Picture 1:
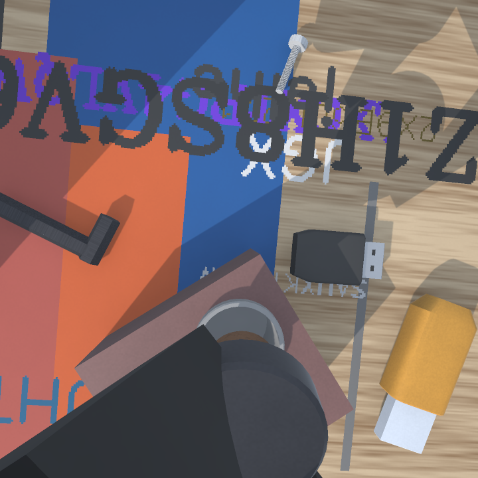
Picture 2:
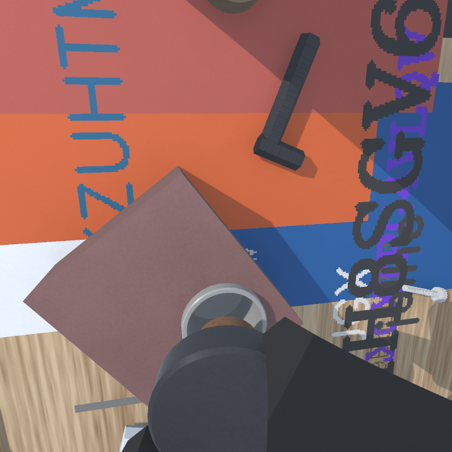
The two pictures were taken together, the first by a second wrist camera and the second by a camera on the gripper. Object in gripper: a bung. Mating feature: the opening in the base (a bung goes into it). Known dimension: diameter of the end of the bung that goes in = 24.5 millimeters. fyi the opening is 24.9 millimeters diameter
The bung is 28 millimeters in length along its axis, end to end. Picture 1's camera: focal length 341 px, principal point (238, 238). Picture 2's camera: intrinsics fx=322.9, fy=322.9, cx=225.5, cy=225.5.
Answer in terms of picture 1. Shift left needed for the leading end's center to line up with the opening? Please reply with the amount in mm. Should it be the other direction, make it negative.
-0.3

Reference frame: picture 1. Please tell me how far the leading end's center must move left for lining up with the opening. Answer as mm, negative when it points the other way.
-0.3

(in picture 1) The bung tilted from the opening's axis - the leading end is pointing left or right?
right

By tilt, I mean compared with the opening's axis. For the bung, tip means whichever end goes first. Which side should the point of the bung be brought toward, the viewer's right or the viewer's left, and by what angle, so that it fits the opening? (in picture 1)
The viewer's left, 5.6°

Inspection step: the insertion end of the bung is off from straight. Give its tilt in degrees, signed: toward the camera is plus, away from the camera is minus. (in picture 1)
9.3°

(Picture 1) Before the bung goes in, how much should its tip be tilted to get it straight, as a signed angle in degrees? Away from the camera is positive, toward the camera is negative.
+9.3°

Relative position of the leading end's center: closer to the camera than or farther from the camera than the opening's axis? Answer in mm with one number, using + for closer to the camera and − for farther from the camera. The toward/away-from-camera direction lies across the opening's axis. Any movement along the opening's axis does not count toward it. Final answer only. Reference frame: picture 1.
-1.0

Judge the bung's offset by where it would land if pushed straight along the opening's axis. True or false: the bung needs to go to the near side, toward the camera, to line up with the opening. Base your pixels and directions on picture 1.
True
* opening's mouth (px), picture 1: (239, 347)
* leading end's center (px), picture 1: (241, 362)
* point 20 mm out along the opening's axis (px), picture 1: (244, 375)
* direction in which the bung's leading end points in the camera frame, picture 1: [0.00, -0.21, 0.98]
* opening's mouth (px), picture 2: (225, 328)
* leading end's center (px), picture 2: (227, 346)
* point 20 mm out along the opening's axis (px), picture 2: (239, 370)
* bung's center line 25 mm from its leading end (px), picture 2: (228, 412)
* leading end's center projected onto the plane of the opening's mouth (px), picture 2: (222, 328)
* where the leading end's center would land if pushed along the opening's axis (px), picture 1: (239, 350)

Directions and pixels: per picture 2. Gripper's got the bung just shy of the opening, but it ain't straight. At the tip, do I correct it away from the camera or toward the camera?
Toward

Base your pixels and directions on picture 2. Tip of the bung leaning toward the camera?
No
